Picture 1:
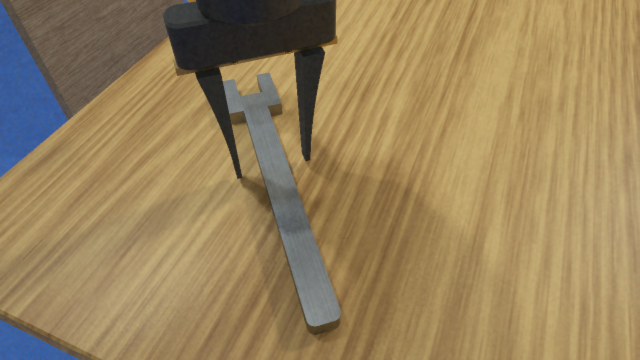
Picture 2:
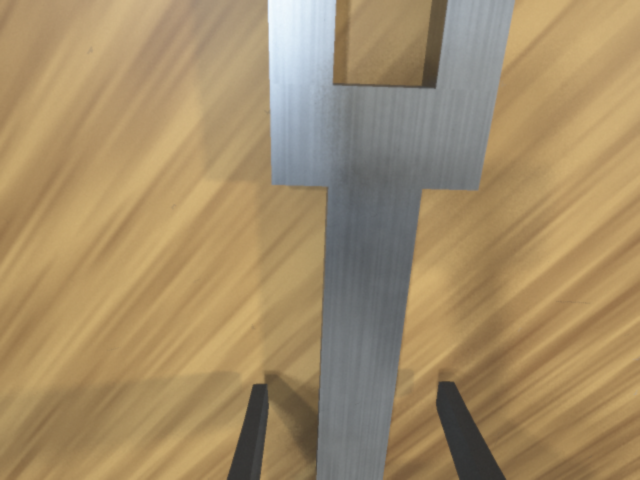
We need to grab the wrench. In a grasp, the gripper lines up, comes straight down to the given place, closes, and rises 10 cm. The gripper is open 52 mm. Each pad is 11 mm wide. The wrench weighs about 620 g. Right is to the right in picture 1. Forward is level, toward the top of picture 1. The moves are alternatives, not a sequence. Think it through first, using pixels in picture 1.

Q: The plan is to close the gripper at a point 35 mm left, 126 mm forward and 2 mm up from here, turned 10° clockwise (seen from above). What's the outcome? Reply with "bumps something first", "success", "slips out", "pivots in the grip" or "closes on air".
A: Open fingertips: [219, 74] and [272, 69]
Their height above the table: 8 mm
Way in: clear.
Between the pads: nothing. They close 6 mm to the side of it.
Answer: closes on air

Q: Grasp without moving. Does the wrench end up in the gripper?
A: Open fingertips: [241, 173] and [303, 157]
Their height above the table: 6 mm
Way in: clear.
The fingers overlap it by 6 mm from their tips.
Width at the pads: 21 mm
Once gripped, the pads press on it head-on.
Weight: about 620 g
Center of mass: [273, 165], 0 mm horizontally from the middle of where it's gripped
The pads can hold that.
Answer: Yes
